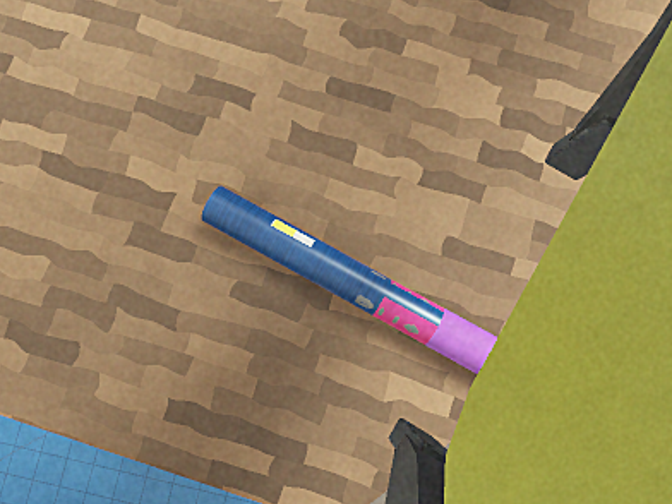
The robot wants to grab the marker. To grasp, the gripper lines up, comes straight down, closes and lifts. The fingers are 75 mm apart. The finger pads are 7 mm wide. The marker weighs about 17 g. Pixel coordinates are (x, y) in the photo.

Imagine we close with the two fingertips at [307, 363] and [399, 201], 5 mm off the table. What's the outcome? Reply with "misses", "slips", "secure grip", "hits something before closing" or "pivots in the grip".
secure grip
